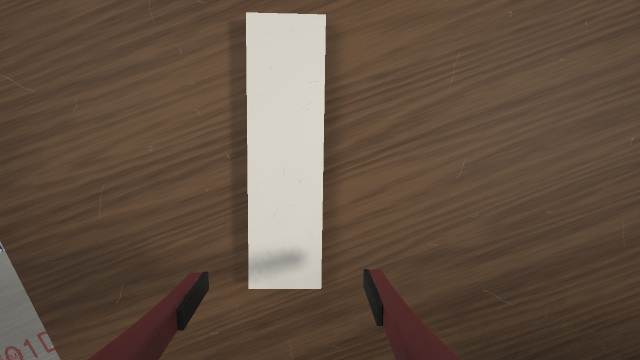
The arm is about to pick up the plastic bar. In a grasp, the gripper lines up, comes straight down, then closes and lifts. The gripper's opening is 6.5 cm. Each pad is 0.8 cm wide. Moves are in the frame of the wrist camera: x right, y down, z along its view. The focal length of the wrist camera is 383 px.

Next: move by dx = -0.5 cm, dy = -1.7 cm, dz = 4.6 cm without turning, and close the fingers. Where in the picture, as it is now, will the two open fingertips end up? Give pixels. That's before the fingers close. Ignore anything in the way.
(225, 225) and (344, 223)

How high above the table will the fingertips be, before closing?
0.9 cm

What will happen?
It's held firmly, and lifts cleanly.
